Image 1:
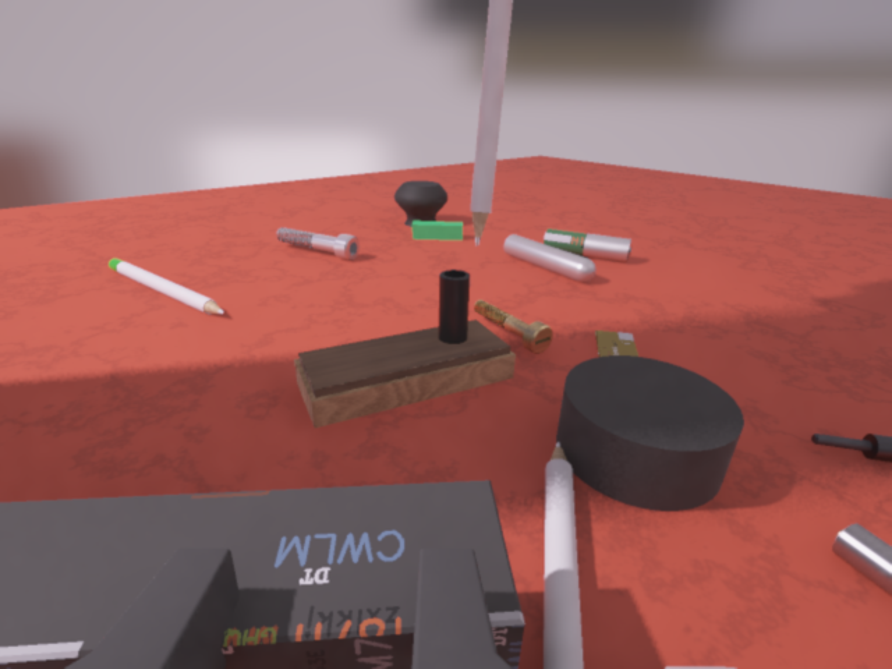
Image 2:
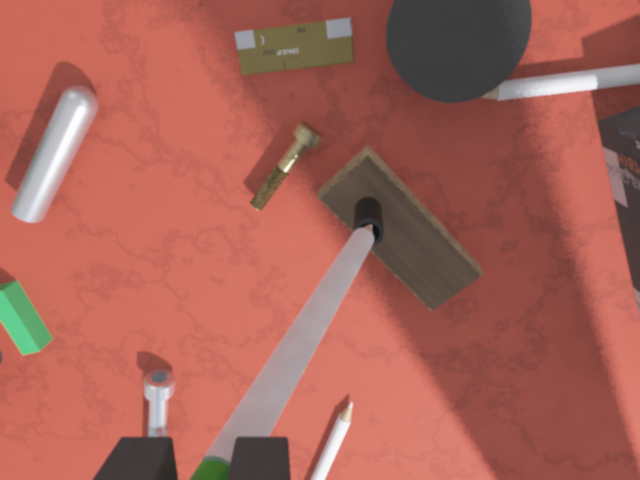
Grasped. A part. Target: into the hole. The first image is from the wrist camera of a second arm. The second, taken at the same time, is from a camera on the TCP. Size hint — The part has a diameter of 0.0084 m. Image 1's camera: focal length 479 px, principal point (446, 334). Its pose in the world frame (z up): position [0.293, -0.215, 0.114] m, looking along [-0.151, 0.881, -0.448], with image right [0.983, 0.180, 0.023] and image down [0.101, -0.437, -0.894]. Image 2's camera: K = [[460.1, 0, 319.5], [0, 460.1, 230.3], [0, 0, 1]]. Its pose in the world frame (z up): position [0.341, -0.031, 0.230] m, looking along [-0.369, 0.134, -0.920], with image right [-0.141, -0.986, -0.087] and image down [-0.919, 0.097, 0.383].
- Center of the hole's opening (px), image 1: (454, 274)
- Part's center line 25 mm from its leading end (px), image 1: (483, 181)
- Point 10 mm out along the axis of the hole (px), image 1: (455, 251)
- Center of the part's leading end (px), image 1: (477, 245)
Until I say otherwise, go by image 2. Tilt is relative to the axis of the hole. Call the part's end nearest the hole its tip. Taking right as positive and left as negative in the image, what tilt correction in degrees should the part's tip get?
-14°
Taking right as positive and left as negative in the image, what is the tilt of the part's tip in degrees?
14°
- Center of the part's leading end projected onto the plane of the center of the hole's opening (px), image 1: (475, 277)
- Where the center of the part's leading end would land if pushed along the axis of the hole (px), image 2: (370, 213)
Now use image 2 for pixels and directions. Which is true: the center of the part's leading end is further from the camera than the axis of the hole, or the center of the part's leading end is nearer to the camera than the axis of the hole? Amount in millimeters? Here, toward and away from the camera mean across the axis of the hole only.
9.1 mm nearer
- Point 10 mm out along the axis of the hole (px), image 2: (368, 242)
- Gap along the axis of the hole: 13.3 mm
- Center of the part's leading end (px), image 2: (370, 225)
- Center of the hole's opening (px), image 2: (368, 233)
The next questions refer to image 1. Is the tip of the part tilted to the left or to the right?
The tip is tilted to the left.
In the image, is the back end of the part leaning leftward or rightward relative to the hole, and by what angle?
Rightward, 3°
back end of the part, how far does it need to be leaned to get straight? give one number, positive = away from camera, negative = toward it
-13°
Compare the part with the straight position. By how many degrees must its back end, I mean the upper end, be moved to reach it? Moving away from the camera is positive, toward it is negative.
-13°
